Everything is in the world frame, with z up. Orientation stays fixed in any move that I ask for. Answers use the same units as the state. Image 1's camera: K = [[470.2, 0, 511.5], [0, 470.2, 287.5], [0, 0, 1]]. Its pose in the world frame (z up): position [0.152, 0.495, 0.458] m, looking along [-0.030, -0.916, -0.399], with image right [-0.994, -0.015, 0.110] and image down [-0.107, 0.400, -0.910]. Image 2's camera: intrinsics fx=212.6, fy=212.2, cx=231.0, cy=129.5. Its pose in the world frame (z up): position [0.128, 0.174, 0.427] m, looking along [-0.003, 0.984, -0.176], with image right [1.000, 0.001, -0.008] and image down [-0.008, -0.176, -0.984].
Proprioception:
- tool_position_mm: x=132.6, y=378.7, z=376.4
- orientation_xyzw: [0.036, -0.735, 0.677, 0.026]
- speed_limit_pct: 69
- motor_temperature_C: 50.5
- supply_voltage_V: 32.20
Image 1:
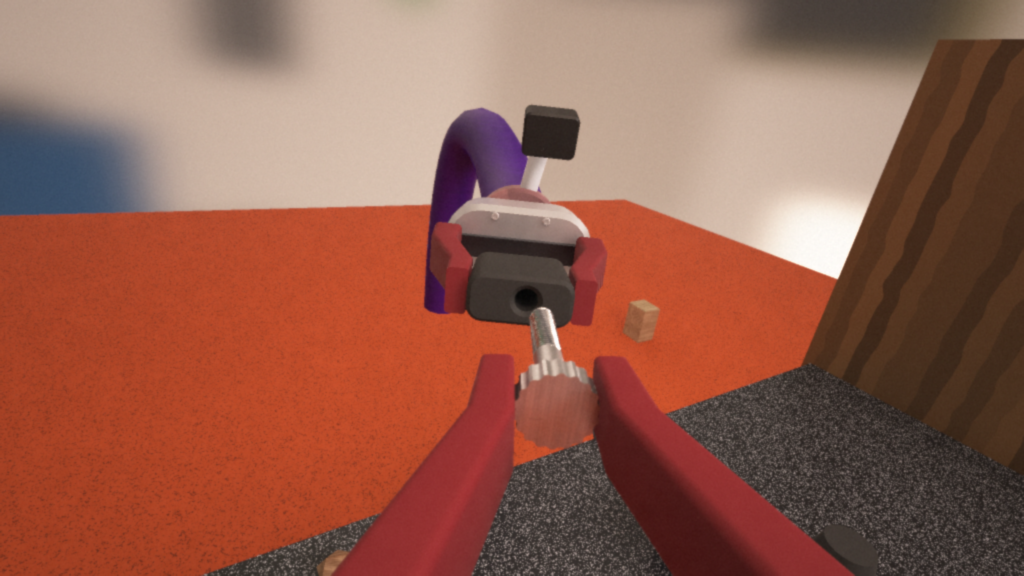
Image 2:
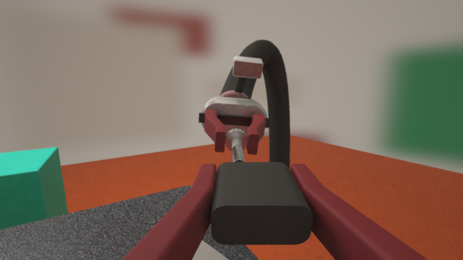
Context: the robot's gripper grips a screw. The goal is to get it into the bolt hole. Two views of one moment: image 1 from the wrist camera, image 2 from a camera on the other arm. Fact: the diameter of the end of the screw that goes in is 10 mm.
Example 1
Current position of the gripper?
x=132.6, y=378.7, z=376.4
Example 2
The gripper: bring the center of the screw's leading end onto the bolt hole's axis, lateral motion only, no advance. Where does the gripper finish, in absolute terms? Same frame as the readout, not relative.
x=138.4, y=378.5, z=377.6
